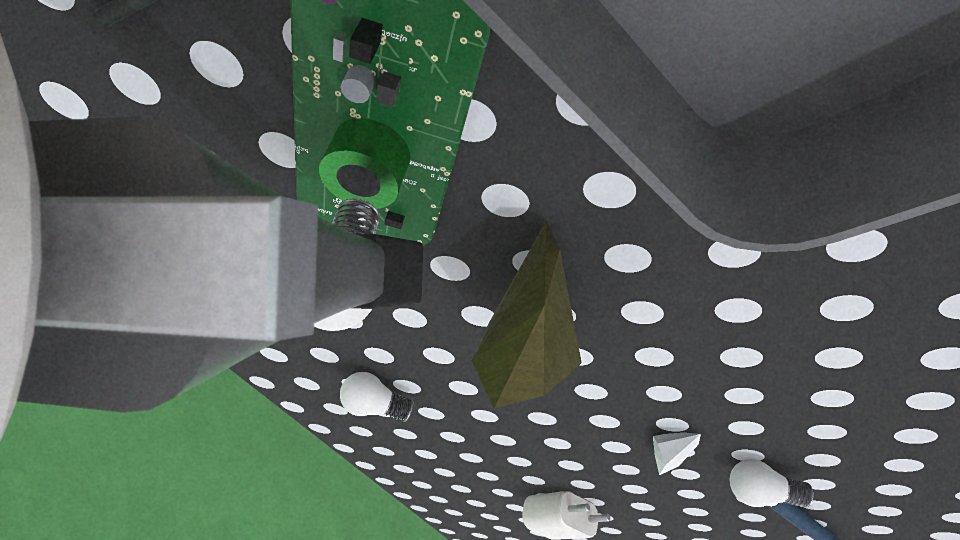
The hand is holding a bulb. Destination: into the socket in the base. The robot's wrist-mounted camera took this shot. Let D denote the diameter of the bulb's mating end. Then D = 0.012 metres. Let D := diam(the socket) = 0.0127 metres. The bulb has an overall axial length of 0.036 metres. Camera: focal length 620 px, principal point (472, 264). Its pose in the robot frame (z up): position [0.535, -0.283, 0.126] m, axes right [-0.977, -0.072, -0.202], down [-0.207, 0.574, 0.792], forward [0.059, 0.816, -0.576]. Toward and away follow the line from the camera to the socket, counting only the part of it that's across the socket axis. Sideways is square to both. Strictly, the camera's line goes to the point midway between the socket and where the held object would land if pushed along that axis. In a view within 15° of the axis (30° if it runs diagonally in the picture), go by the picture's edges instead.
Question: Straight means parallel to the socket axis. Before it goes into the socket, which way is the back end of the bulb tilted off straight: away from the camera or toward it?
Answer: The back end is tilted 2° toward the camera.
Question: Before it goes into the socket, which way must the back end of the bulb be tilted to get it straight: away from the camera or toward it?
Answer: The back end must be tilted 2° away from the camera.
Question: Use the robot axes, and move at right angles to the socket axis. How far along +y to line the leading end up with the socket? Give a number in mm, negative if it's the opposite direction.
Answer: -3.6
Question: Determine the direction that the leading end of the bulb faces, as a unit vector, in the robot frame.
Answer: [0.07, 0.02, -1.00]
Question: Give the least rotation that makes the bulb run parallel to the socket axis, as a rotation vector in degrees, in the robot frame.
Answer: [-1, 4, 0]
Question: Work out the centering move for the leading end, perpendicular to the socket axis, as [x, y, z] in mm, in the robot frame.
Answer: [2.4, -3.6, 0.0]
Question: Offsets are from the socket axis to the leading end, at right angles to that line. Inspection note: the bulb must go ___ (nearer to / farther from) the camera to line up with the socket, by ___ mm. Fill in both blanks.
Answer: Nearer to, 2.6 mm
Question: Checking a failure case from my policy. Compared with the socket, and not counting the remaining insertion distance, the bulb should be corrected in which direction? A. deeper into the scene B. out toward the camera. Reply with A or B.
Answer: B
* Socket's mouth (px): (358, 181)
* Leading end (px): (359, 212)
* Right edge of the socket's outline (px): (379, 190)
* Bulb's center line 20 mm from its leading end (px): (340, 270)
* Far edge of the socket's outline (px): (353, 194)
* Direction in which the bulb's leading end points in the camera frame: [0.14, -0.79, 0.60]
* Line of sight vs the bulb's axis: 51 degrees
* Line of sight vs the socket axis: 51 degrees
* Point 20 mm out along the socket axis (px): (334, 236)
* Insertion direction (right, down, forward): [0.20, -0.79, 0.58]
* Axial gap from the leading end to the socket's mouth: 7.7 mm
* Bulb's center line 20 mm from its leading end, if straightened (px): (335, 270)
